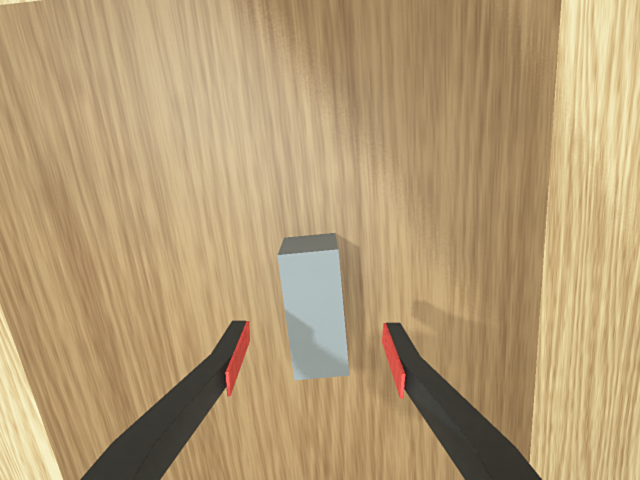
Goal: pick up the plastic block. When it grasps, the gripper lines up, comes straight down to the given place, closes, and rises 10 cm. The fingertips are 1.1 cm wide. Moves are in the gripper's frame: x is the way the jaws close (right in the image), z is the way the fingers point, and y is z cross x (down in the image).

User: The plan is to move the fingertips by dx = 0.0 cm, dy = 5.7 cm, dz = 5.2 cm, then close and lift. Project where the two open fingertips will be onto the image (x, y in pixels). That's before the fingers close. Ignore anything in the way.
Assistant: [267, 368] and [364, 369]

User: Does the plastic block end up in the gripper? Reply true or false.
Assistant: false
